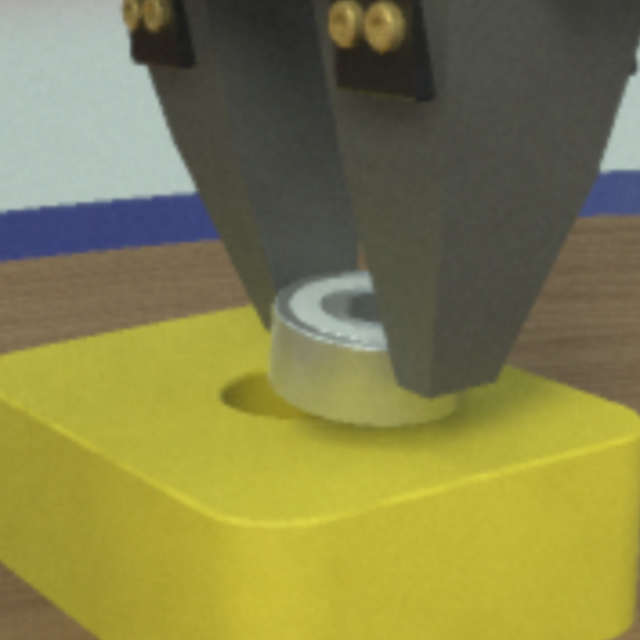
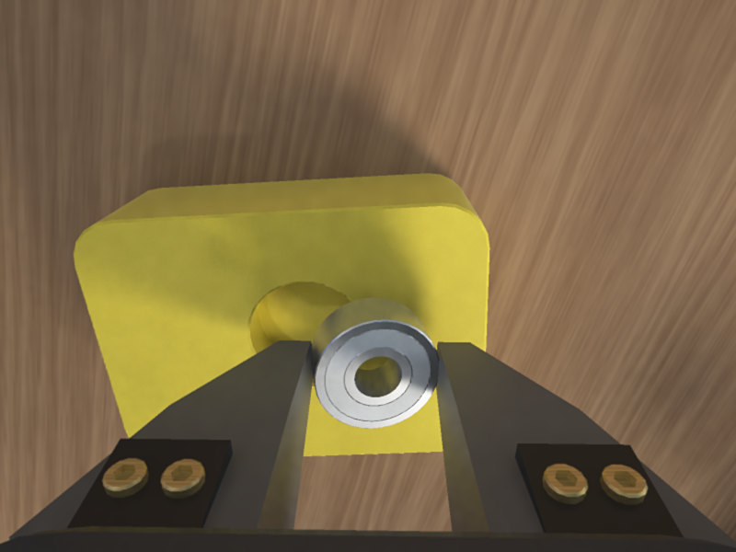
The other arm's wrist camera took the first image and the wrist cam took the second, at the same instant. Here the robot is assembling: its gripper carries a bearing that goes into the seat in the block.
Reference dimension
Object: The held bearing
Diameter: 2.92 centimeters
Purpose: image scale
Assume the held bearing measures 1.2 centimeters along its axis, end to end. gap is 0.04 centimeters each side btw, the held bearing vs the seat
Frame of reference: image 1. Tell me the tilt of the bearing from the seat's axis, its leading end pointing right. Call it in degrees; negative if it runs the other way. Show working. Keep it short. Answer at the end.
Leading end at (368, 380)
10 mm back along its center line: (374, 318)
If it were straight, that would be at (367, 314)
The difference has a component of 6.9 px right
At about 6.99 px/mm, that's 6.9 / 6.99 = 1.0 mm
Its tail end leans asin(1.0 / 10) = 6° that way, so its leading end points left
Answer: -6

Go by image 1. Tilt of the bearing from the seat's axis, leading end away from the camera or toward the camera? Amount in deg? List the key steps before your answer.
If it were straight, the bearing would be seen about 74° from end-on
It's seen about 65° from end-on
Its tail end leans 74 - 65 = 9° toward the camera, so its leading end points away from the camera
Answer: Away, 9°

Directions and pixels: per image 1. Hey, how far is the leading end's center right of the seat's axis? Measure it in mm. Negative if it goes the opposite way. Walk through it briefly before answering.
Leading end at (368, 380), seat at (317, 389)
Gap along the axis ≈ 5.5 mm
Pushed straight in, it lands at (368, 416)
Its miss has a component of 50.3 px right
Scale that way ≈ 6.61 px/mm
Offset = 50.3 / 6.61 = 7.6 mm
Answer: 7.6

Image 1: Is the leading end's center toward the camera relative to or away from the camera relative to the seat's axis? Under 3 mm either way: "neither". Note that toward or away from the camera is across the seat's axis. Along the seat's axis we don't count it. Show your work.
Image 1: leading end at (368, 380), seat at (317, 389)
Image 2: leading end at (369, 350), seat at (307, 336)
Let g be the gap along the axis, d the offset away from image 1's camera, and s the offset to the right in image 1
s ≈ 7.6 mm
In image 1 it looks 1.1 mm out along the axis: 0.96 g + 0.29 d = 1.1
In image 2 it looks 15.8 mm across the axis (right is positive): -0.96 d + 0.29 s = 15.8
Solving: g = 5.4 mm, d = -14.2 mm
Answer: Toward

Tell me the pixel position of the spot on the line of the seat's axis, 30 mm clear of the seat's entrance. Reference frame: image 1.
(315, 199)

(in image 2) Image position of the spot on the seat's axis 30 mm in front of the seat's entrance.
(289, 410)

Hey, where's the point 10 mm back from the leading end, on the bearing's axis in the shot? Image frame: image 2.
(377, 373)

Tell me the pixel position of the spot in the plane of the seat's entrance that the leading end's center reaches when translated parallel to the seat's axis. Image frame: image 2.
(370, 339)
